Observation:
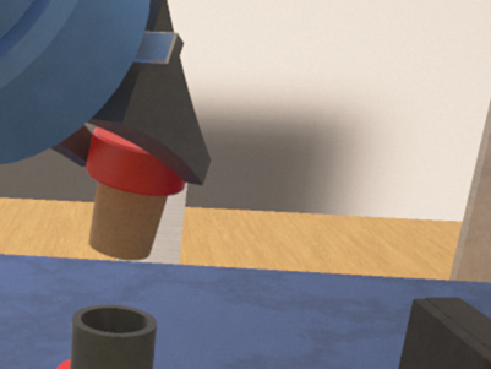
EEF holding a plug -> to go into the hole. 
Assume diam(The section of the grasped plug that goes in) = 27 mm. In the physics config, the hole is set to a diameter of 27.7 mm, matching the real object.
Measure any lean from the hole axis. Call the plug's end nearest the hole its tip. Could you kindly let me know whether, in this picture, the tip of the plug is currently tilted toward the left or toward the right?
The tip is tilted toward the left.
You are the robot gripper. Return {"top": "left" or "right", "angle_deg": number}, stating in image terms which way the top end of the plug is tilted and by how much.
{"top": "right", "angle_deg": 8}
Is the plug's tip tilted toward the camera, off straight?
No.
